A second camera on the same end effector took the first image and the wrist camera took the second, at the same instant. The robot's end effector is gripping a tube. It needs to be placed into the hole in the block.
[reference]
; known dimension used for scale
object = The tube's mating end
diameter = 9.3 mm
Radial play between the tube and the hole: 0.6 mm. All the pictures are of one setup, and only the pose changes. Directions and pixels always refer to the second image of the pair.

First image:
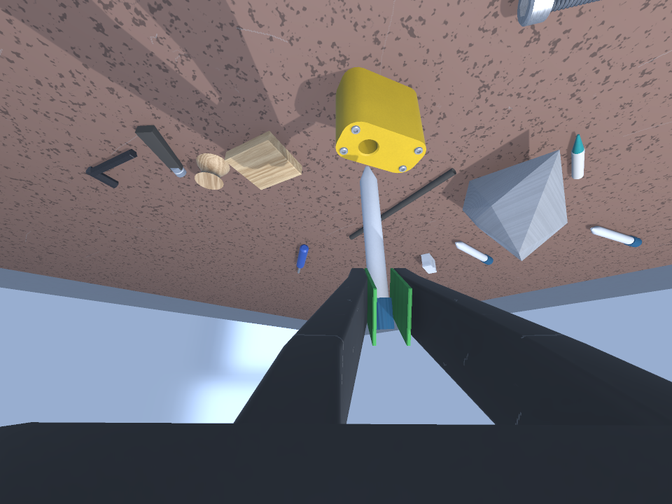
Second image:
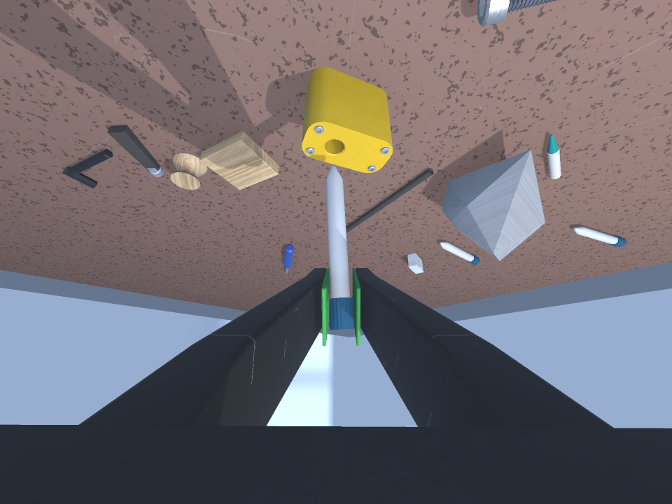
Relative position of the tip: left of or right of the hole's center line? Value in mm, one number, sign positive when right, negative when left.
0
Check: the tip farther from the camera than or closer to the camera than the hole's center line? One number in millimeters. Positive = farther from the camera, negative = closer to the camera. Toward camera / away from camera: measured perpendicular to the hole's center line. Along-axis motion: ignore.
5
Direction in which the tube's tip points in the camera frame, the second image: [-0.05, -0.96, 0.27]

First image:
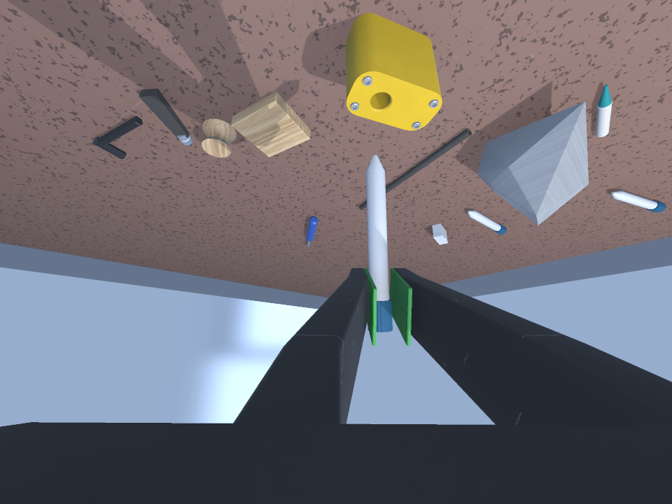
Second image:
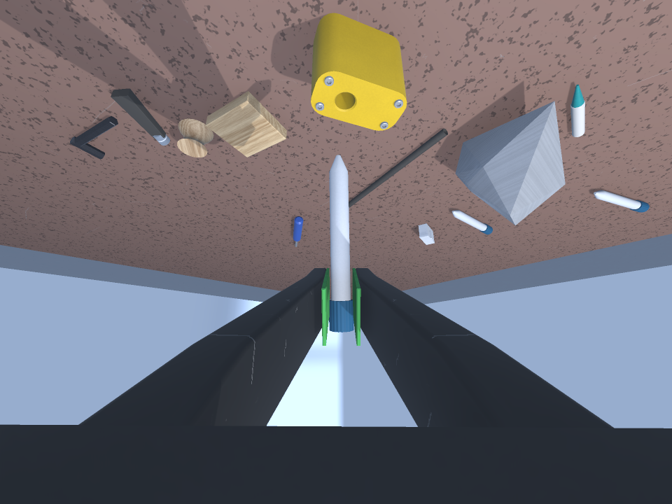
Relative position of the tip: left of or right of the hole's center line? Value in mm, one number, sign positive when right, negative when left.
-4
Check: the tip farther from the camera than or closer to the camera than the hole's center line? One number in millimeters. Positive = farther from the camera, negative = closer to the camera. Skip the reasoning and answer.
6
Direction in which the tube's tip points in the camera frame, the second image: [-0.02, -1.00, 0.08]

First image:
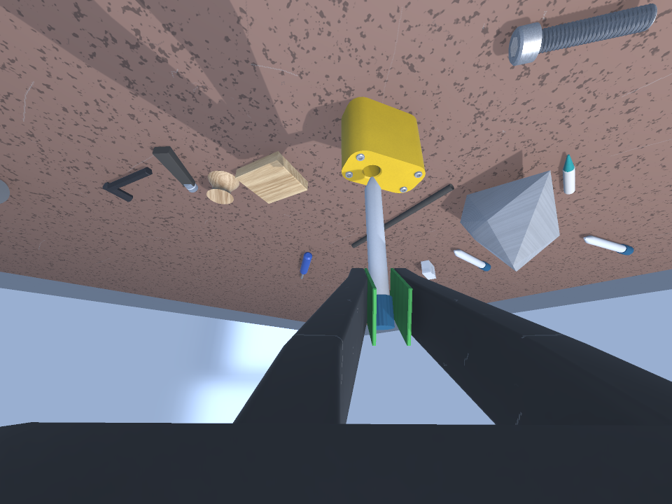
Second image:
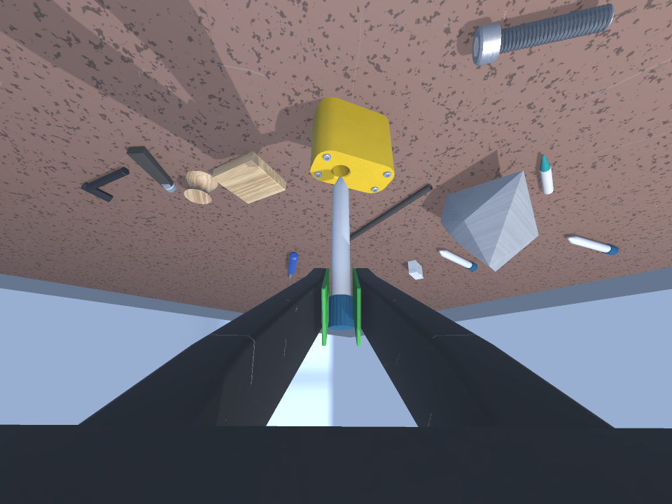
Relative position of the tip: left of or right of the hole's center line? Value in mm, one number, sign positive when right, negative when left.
0
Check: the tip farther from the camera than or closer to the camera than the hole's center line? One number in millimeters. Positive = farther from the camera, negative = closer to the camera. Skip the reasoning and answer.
0
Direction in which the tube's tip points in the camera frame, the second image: [0.00, -0.91, 0.42]

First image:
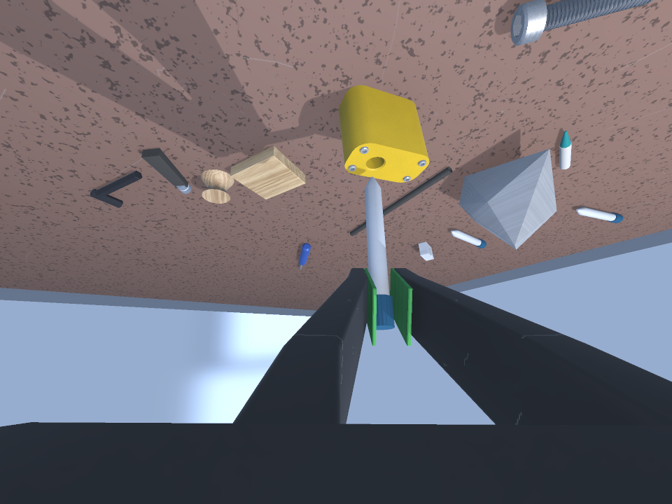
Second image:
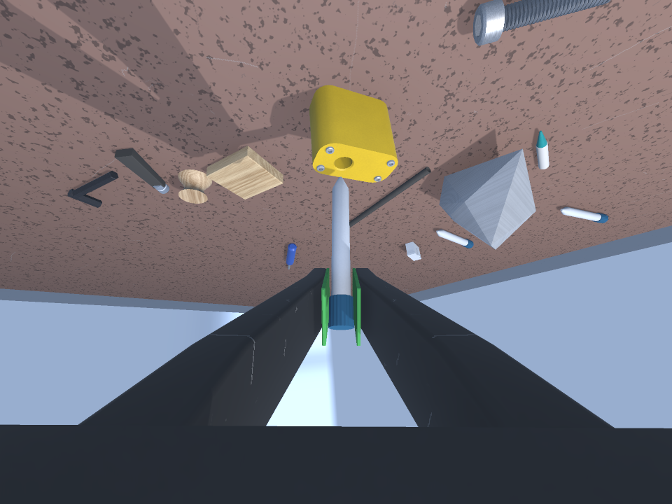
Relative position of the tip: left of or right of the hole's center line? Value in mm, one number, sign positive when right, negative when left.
-3
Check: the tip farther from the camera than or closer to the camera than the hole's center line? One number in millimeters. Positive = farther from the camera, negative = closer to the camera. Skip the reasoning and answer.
4
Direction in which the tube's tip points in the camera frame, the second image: [0.00, -0.91, 0.42]

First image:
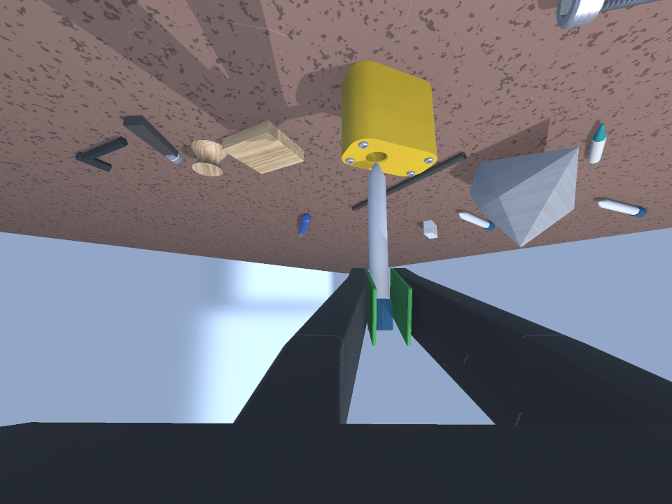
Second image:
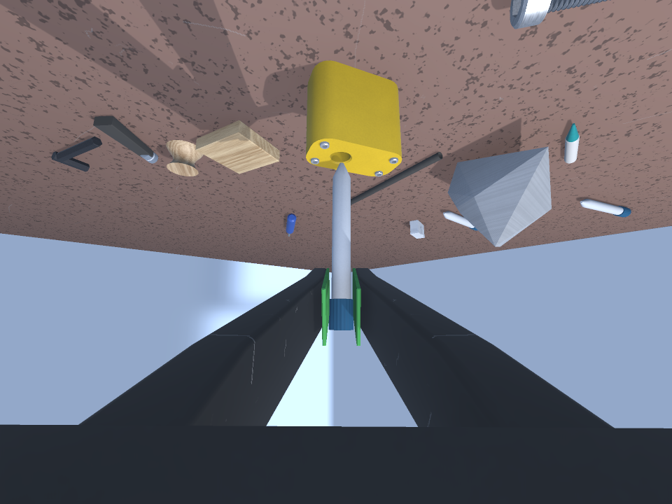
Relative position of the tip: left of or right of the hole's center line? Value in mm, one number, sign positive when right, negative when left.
1
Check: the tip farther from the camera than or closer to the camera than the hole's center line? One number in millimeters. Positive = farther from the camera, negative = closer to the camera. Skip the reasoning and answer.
5
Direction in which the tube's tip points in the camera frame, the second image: [0.01, -0.98, 0.22]

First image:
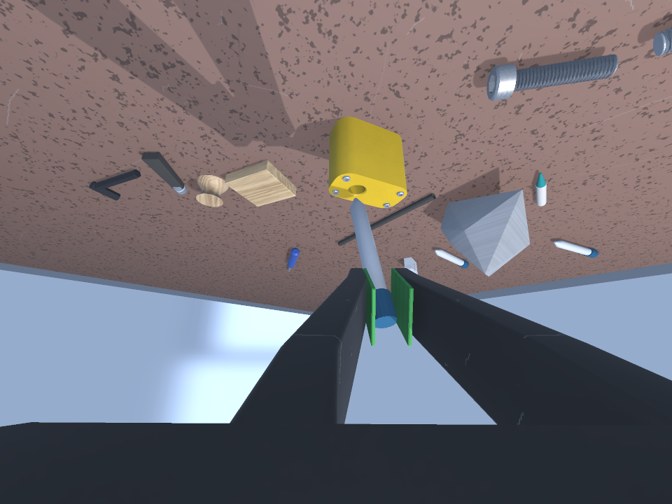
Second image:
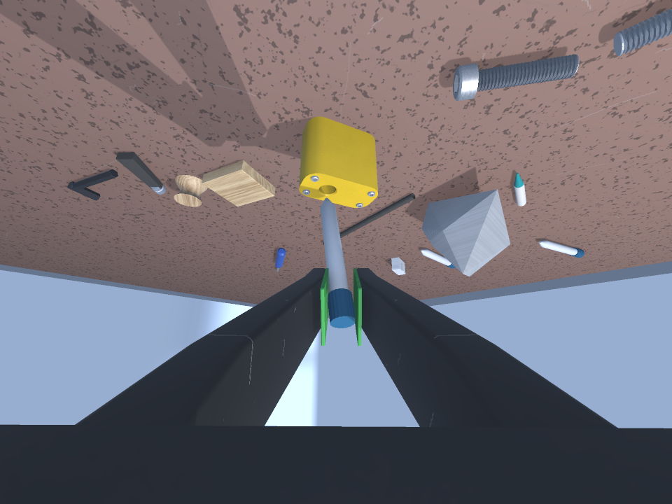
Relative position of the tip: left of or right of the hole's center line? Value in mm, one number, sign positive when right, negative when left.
0
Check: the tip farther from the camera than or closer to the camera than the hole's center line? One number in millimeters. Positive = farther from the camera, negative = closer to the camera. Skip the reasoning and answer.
5
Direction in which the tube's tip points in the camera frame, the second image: [-0.11, -0.76, 0.65]
